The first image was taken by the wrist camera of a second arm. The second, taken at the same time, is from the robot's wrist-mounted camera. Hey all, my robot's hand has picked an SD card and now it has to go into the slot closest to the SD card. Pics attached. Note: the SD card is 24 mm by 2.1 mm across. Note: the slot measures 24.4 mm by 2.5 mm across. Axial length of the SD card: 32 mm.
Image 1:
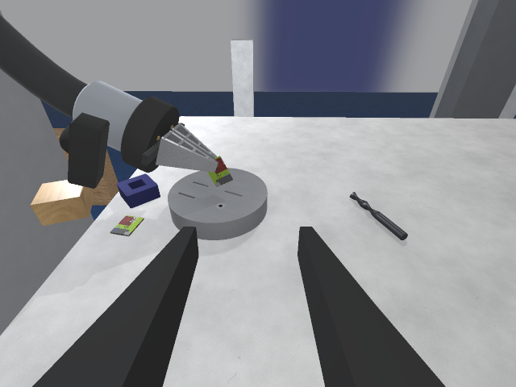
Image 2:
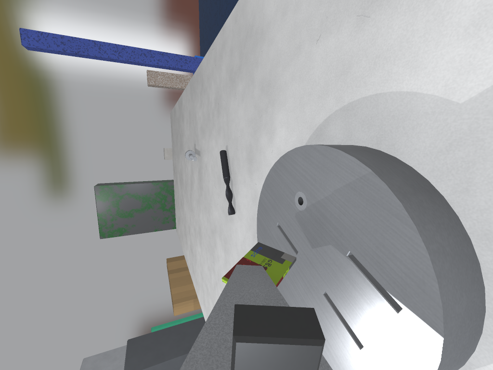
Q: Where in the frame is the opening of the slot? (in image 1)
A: (233, 193)
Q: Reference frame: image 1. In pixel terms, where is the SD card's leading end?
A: (224, 183)
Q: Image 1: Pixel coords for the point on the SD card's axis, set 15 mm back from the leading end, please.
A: (218, 172)
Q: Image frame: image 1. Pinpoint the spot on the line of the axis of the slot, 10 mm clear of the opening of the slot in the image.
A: (232, 186)
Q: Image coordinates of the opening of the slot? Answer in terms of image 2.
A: (286, 237)
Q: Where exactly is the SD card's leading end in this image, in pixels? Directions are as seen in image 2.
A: (276, 250)
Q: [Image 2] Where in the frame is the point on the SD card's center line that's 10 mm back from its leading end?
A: (266, 261)
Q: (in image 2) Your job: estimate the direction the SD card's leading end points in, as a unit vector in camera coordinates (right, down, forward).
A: [0.60, -0.37, 0.71]
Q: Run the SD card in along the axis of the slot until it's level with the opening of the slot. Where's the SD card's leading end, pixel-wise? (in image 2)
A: (296, 246)
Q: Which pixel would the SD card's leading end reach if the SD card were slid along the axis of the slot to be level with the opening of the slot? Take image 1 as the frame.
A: (225, 192)
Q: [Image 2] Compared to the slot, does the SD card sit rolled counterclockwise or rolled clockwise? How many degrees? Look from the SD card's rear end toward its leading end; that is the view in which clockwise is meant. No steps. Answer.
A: 16° counterclockwise
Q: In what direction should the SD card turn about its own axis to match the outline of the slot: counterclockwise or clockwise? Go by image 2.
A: Clockwise
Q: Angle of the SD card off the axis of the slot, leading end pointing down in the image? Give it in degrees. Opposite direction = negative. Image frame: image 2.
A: -26
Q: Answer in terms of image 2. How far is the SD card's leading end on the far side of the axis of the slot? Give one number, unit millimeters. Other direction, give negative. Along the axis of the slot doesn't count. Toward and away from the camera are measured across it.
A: -8.1
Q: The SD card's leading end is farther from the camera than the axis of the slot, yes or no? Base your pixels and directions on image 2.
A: No
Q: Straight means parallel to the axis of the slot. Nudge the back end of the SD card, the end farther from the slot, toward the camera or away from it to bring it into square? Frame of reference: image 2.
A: Away from it
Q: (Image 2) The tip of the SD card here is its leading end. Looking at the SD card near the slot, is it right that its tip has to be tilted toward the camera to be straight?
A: Yes
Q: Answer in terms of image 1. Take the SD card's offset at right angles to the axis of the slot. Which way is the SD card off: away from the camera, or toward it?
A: away
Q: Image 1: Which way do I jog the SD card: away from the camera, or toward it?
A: toward
